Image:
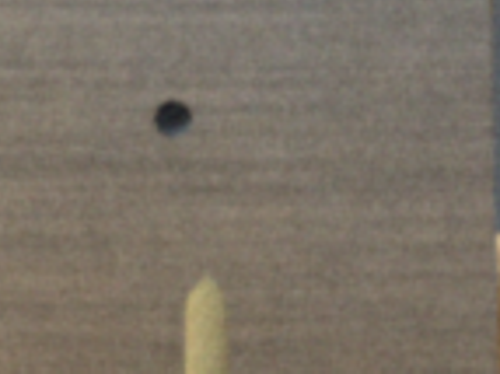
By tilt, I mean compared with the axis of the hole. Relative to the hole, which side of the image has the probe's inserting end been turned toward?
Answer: Right
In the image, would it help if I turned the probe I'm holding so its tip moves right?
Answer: No
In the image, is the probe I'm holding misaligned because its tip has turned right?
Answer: Yes
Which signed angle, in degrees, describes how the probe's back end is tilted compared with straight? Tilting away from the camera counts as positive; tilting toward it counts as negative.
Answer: -2°
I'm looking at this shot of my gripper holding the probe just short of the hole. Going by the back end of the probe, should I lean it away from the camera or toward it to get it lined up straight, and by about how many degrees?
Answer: Away from the camera, 2°
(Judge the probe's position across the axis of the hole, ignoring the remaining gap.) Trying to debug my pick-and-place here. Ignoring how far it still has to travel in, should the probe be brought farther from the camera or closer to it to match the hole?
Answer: Closer
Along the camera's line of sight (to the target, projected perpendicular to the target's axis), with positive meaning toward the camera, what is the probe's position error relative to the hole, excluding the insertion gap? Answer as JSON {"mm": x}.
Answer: {"mm": -4.0}
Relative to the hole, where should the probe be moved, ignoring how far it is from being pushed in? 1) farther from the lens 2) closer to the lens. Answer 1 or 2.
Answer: 2
